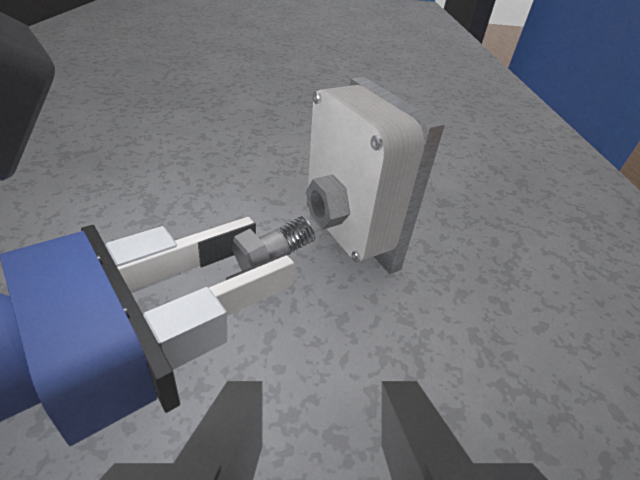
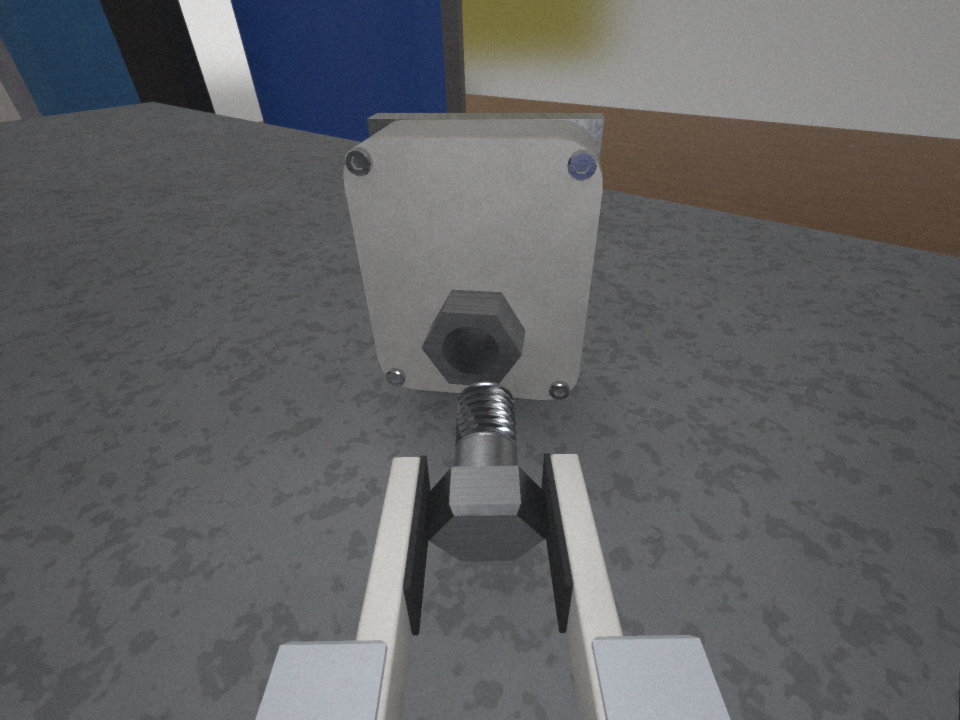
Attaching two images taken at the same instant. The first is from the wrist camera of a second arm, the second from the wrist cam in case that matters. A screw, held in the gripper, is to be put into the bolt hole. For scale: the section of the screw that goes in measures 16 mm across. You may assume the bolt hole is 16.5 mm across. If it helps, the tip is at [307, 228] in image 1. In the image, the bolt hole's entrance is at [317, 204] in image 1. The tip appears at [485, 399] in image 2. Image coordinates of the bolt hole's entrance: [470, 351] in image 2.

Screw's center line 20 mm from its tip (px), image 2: [486, 460]
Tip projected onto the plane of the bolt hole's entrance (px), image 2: [489, 380]
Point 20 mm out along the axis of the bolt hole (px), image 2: [457, 398]
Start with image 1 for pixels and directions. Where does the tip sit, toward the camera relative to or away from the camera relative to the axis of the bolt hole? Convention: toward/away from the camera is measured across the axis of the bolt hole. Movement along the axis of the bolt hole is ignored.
Away
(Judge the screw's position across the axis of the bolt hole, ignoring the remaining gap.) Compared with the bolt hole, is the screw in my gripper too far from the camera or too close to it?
It's too far from the camera.
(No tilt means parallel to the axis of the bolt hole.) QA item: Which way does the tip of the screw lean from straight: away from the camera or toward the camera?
The tip leans 2° away from the camera.
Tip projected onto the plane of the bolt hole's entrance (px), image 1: [321, 224]
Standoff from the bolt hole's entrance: 8.4 mm
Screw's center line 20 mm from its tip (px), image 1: [277, 244]
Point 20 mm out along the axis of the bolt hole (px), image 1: [284, 213]
